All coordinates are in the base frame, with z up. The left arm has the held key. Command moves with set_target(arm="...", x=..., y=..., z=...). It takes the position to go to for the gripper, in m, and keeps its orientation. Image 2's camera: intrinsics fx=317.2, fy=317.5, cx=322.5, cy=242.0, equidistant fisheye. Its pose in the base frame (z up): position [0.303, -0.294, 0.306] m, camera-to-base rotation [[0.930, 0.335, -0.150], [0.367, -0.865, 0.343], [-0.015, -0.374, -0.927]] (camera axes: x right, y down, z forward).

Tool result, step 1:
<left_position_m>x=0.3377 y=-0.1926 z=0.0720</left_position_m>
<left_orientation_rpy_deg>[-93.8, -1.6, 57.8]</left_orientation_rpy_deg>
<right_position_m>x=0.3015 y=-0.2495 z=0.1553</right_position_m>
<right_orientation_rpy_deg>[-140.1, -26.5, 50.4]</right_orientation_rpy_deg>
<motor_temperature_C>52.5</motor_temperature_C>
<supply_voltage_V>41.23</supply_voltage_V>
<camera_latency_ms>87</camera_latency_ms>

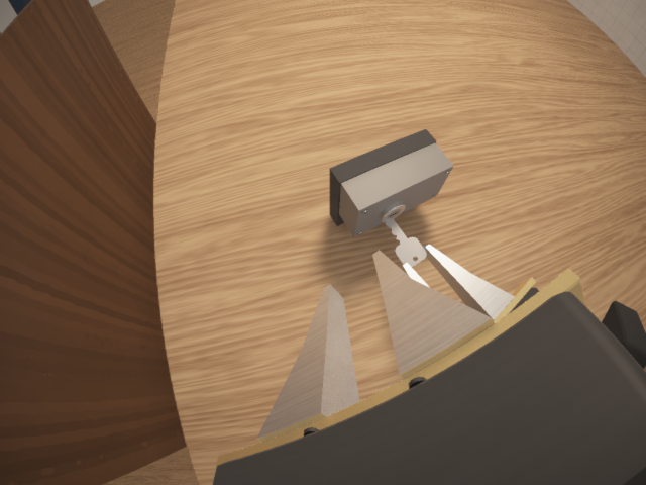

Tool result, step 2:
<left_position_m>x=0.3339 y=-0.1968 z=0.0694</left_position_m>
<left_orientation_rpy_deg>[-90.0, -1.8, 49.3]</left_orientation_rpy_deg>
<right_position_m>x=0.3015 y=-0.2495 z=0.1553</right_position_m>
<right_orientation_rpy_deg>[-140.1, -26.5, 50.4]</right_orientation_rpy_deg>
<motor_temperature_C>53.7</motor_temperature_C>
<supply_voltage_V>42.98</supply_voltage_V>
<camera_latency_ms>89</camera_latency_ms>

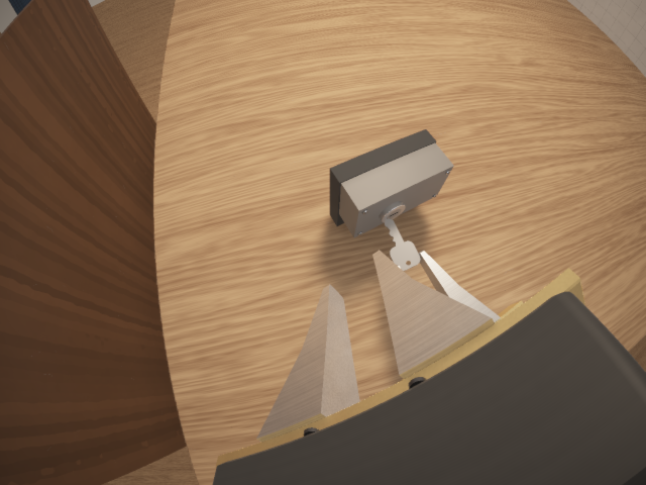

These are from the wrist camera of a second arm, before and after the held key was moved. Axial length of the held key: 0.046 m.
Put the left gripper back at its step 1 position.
set_target(arm="left", x=0.3377, y=-0.1926, z=0.0720)
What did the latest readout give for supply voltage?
42.98 V
